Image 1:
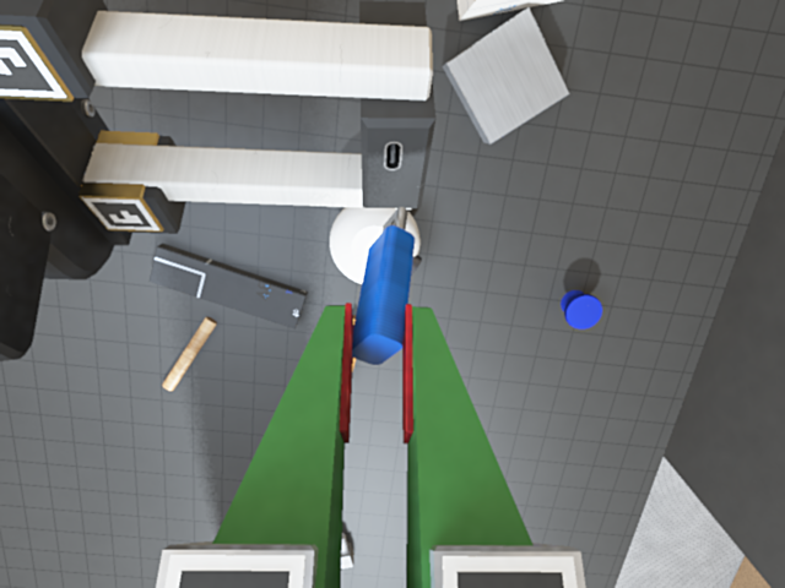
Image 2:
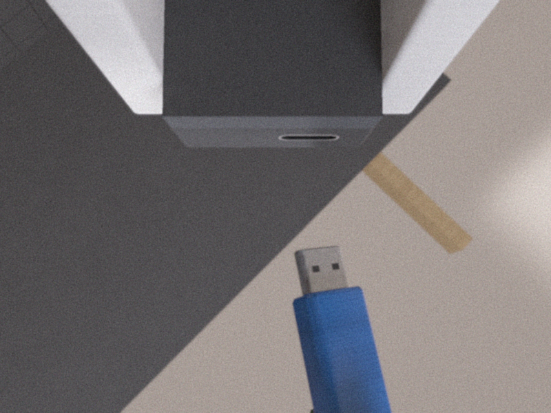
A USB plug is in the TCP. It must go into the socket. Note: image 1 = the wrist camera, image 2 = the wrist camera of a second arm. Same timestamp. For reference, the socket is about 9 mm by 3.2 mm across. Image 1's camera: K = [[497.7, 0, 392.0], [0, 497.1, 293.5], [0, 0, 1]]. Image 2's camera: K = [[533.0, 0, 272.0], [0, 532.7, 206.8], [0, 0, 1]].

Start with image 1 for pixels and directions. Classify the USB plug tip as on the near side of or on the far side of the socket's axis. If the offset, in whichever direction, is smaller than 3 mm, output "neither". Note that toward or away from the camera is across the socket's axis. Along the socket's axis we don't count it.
neither

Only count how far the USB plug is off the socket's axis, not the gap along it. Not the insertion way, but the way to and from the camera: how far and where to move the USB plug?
1.2 mm farther from the camera

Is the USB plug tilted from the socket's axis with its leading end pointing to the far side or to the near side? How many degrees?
12° to the far side

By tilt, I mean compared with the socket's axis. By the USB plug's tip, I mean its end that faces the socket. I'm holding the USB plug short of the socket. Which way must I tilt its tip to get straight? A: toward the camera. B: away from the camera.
A

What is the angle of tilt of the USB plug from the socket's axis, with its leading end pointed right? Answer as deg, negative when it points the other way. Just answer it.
8

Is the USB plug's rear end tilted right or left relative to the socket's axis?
Left

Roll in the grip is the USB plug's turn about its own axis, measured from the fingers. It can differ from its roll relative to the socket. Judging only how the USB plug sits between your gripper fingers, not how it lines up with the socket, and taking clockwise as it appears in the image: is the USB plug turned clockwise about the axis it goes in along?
Yes

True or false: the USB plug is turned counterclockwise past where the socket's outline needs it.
False

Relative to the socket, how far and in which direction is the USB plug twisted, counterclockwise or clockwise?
It's twisted 27° clockwise.
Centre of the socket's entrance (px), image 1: (393, 156)
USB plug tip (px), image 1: (395, 218)
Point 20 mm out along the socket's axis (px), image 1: (396, 229)
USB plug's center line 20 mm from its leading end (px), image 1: (384, 293)
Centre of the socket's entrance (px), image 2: (308, 137)
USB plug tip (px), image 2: (317, 248)
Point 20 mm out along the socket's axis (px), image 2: (309, 261)
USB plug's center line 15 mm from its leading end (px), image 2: (338, 345)
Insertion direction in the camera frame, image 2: [0.00, -1.00, 0.10]
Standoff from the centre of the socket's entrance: 18.0 mm
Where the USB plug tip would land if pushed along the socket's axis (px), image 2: (316, 137)
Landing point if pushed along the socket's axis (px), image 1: (392, 152)
